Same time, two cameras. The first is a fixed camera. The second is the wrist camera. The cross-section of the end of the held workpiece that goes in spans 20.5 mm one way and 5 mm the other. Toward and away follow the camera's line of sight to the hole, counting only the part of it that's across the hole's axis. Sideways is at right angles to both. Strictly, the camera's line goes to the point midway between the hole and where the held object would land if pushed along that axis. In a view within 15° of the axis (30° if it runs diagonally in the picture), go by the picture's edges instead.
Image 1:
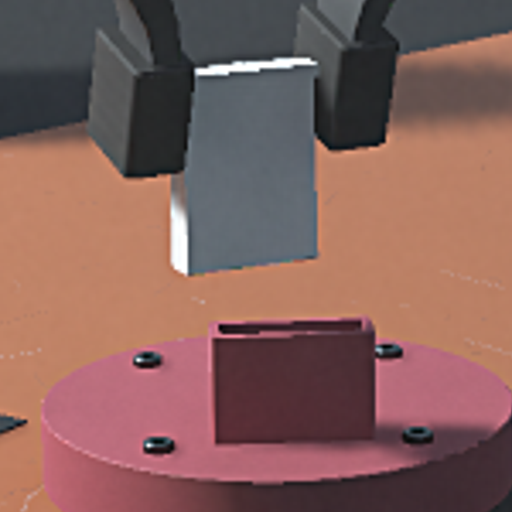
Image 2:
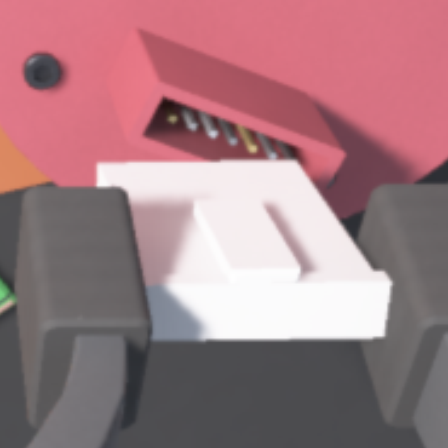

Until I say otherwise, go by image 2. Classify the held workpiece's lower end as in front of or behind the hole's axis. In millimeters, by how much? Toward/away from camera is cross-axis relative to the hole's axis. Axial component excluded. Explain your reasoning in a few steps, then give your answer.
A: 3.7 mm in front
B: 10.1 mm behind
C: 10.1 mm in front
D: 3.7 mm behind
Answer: Image 2: leading end at (194, 182), hole at (236, 147)
Image 1: leading end at (246, 264), hole at (291, 327)
Let g be the gap along the axis, d the offset away from image 2's camera, and s the offset to the right in image 2
s ≈ -5.5 mm
In image 2 it looks 1.5 mm out along the axis: 0.49 g + 0.87 d + 0.03 s = 1.5
In image 1 it looks 8.9 mm out along the axis: 0.96 g - 0.18 d + 0.24 s = 8.9
Solving: g = 10.0 mm, d = -3.7 mm
Answer: A
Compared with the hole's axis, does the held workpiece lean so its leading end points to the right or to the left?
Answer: Left
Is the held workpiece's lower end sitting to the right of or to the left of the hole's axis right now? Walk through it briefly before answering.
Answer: Leading end at (194, 182), hole at (236, 147)
Gap along the axis ≈ 10.0 mm
Pushed straight in, it lands at (177, 141)
Its miss has a component of 51.0 px to the left
Scale that way ≈ 9.26 px/mm
Offset = 51.0 / 9.26 = 5.5 mm
Answer: Left
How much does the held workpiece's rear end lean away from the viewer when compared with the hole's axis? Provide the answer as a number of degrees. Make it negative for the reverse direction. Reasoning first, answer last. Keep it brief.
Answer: If it were straight, the held workpiece would be seen about 30° from end-on
It's seen about 27° from end-on
Its rear end leans 30 - 27 = 3° toward the viewer, so its leading end points away from the viewer
Answer: -3
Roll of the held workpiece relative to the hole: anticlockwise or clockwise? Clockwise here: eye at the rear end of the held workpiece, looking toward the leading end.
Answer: Anticlockwise
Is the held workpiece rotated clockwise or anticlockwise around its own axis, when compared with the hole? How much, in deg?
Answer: 22 deg anticlockwise
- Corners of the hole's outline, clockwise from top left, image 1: (217, 324), (361, 319), (364, 329), (220, 335)
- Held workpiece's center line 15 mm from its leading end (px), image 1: (242, 160)
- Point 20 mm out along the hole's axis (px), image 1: (289, 191)
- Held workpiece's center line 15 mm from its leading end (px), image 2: (227, 245)
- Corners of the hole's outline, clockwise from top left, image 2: (162, 95), (330, 158), (307, 197), (141, 136)
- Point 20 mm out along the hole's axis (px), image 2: (279, 235)
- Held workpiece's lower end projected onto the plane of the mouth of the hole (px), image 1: (247, 332)
